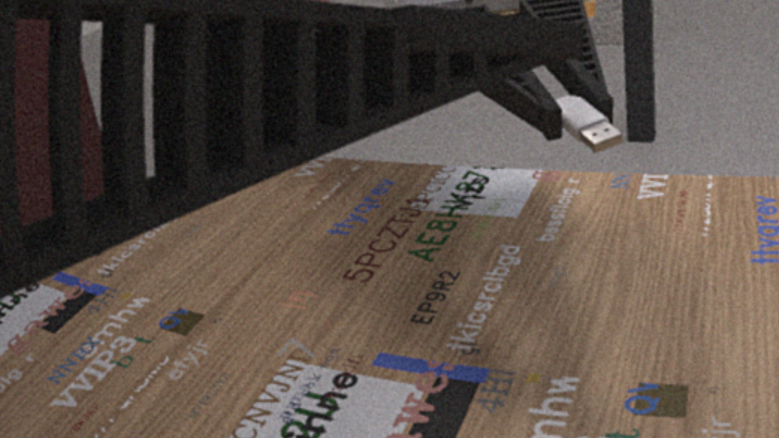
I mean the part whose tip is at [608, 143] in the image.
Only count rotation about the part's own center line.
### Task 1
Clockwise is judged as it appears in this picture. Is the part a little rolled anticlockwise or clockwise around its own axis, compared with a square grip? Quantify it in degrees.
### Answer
Anticlockwise, 6°
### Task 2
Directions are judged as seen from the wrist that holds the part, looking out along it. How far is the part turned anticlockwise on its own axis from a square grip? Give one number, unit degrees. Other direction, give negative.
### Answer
-6
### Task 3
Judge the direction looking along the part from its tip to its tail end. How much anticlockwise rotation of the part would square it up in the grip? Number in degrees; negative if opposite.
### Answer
-6
